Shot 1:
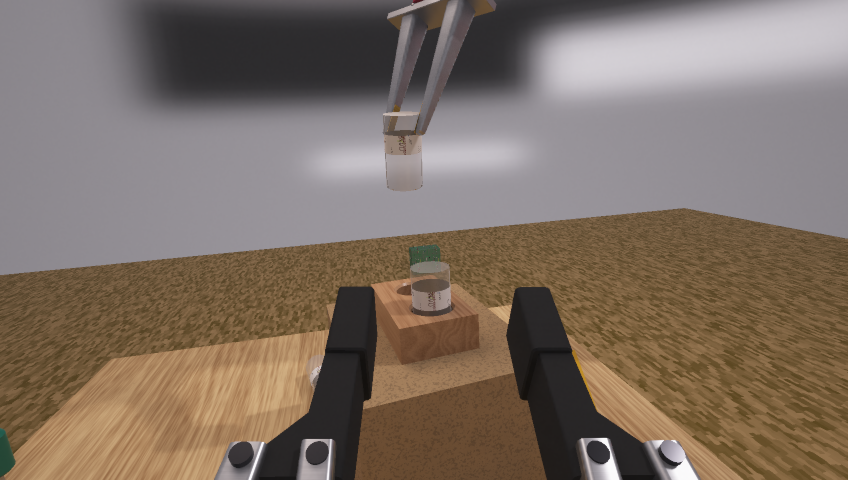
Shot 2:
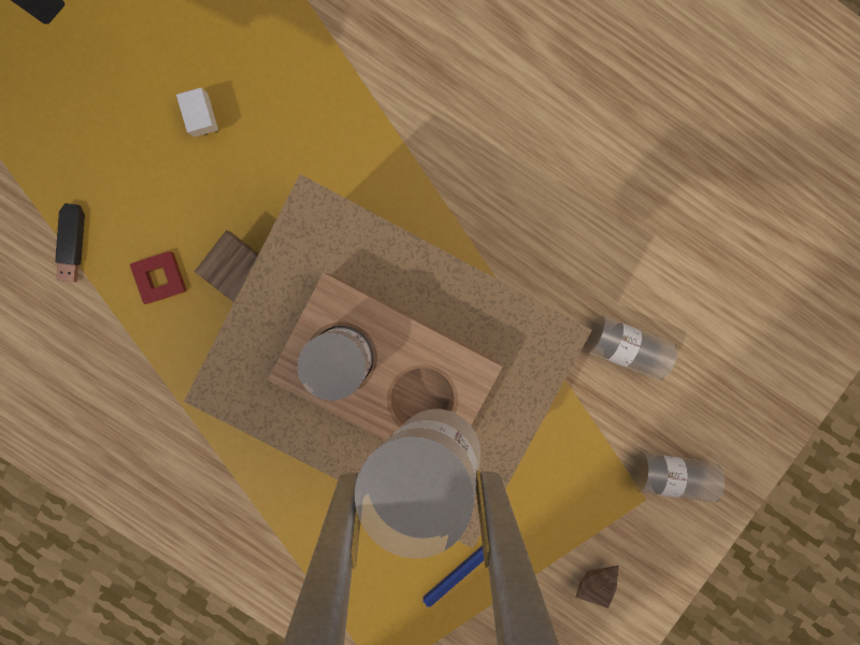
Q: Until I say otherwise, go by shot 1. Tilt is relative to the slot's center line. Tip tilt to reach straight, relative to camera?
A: 9° toward the camera.
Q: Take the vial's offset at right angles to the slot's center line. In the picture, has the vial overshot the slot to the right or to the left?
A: It has overshot to the left.
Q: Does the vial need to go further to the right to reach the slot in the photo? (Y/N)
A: Y
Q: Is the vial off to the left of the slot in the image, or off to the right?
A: It's off to the left.
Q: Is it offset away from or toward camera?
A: Away
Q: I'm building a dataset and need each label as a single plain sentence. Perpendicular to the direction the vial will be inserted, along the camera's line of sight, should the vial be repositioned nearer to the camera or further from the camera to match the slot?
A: It should be repositioned nearer to the camera.
